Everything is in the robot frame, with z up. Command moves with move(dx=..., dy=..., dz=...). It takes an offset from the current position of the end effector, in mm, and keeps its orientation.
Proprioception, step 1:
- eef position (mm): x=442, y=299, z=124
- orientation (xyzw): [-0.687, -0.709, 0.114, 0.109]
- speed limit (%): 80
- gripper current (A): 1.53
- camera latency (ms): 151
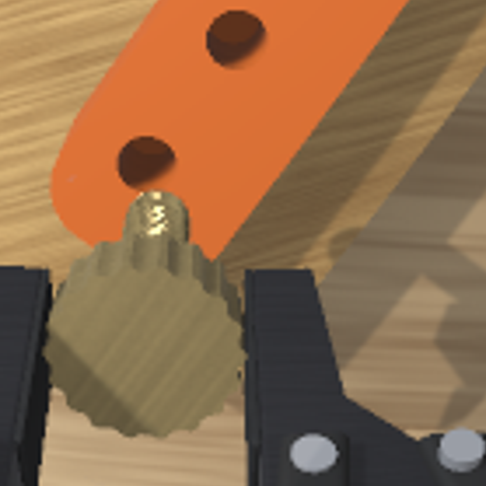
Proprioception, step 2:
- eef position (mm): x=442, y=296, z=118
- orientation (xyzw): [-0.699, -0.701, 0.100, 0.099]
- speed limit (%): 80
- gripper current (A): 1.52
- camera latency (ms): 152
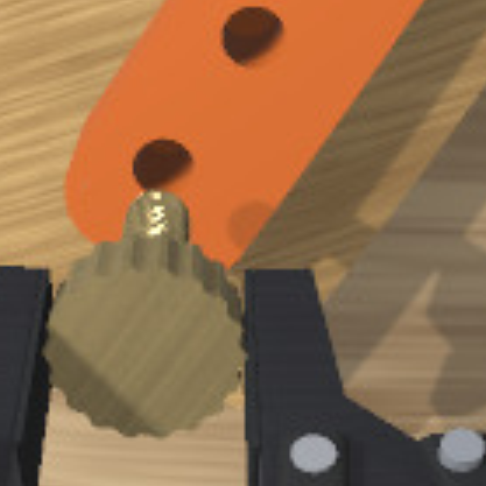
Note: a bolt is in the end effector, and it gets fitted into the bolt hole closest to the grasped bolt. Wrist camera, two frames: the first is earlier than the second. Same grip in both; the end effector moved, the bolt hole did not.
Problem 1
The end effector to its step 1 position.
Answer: move(dx=0, dy=3, dz=6)
